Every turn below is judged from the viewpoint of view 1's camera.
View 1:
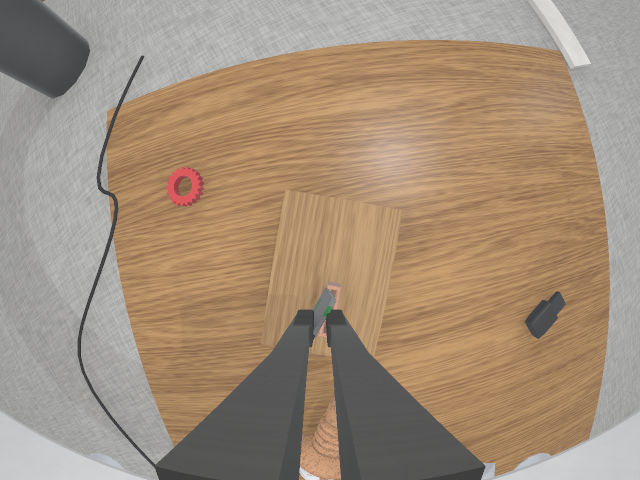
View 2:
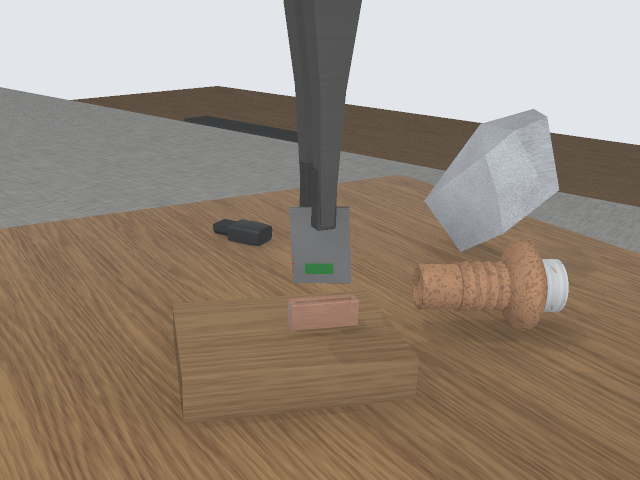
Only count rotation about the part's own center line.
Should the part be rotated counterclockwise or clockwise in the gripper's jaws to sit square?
counterclockwise

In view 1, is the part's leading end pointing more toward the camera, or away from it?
away

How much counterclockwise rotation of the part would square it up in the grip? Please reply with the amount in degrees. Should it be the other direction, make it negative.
29.4
